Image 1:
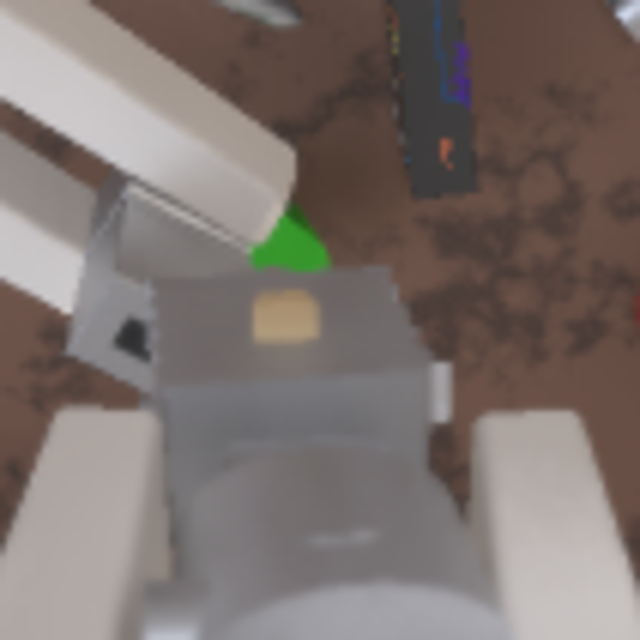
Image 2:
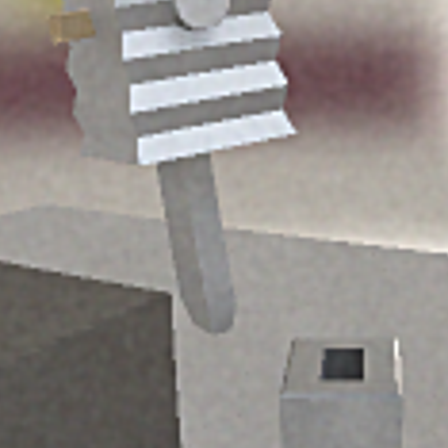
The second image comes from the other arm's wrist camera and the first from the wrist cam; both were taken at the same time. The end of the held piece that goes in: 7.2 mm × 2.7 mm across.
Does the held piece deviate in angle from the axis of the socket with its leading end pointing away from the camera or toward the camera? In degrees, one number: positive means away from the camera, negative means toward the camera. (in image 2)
-2
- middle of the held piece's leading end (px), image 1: (251, 277)
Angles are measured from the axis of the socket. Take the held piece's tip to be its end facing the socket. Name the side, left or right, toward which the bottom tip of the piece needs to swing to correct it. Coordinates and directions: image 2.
left
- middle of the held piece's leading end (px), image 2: (212, 327)
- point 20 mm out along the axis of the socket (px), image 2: (342, 142)
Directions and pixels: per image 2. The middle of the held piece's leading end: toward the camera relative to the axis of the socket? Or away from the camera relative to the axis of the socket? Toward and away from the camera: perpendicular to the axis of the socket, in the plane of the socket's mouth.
away
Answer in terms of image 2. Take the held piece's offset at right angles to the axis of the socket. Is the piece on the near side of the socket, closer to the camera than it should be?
No
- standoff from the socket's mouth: 2.2 mm
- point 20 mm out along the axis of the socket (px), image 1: (146, 470)
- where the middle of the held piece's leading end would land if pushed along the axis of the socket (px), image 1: (250, 265)
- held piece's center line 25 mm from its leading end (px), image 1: (280, 395)
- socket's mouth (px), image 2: (343, 363)
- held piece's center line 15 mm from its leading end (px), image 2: (183, 169)
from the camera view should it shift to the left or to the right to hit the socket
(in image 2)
to the right
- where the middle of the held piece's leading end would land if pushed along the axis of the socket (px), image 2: (213, 350)
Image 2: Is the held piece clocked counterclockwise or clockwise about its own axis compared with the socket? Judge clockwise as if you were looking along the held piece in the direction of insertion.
counterclockwise
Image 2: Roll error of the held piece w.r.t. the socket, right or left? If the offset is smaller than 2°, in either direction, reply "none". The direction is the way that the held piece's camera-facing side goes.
right
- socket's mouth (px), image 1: (158, 349)
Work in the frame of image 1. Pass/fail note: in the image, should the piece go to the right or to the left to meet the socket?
To the left
